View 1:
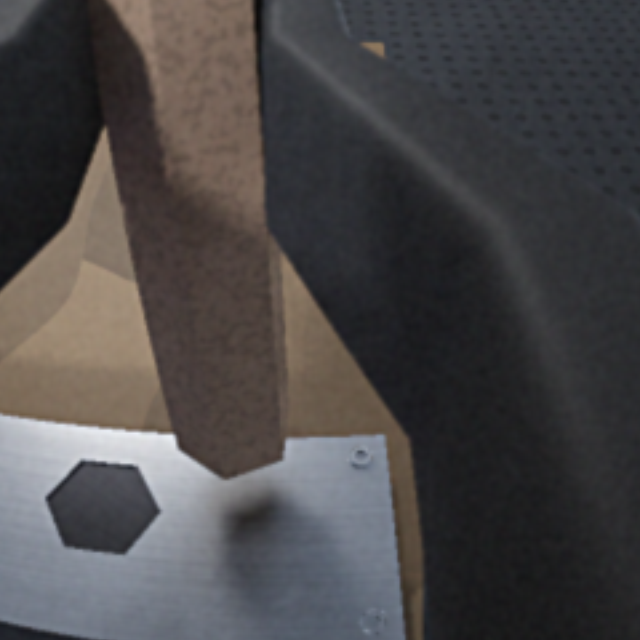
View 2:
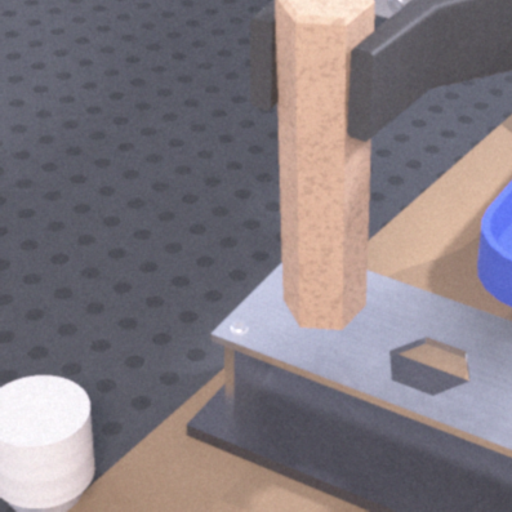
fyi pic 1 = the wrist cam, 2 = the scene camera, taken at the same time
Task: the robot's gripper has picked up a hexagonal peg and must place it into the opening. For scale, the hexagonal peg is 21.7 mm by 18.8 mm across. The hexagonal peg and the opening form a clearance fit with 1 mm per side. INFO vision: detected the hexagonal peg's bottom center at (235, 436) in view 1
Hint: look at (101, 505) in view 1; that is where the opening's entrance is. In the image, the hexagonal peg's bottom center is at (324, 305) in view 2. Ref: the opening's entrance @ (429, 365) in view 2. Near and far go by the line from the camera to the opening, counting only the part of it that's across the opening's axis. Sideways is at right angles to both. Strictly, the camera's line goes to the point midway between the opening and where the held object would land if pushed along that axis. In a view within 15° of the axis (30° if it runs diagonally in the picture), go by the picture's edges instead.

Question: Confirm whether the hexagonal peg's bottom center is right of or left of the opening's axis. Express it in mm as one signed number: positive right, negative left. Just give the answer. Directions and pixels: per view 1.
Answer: +28.7
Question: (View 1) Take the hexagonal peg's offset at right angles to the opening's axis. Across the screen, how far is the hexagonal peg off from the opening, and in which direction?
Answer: 28.7 mm to the right
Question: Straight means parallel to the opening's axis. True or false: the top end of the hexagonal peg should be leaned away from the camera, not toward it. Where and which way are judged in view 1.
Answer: False
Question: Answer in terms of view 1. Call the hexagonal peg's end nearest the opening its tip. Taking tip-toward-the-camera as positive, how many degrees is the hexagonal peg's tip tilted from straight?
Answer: 8 degrees
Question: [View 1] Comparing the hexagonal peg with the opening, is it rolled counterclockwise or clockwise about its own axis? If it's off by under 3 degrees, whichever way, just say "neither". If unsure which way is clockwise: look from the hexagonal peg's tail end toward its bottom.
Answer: Counterclockwise
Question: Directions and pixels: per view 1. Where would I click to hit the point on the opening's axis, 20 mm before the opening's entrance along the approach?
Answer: (78, 467)
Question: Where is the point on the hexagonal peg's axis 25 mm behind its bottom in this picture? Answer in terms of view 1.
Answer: (222, 349)
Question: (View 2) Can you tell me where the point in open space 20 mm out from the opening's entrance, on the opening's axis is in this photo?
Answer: (435, 306)
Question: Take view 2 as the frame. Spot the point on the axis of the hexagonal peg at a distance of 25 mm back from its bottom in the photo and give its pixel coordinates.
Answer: (324, 236)
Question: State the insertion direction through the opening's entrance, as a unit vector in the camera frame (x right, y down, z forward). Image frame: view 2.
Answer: [-0.06, 0.82, 0.57]
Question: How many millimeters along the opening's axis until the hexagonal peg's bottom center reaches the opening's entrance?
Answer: 16.6 mm
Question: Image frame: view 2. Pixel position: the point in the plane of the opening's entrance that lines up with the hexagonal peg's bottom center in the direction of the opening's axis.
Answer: (322, 354)
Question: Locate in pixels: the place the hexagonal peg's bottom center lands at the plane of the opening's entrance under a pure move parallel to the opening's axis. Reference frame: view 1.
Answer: (239, 470)
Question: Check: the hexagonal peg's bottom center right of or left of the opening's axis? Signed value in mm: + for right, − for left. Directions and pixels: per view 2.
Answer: -28.7
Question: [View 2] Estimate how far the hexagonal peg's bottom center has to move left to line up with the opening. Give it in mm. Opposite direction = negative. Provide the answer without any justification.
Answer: -28.7
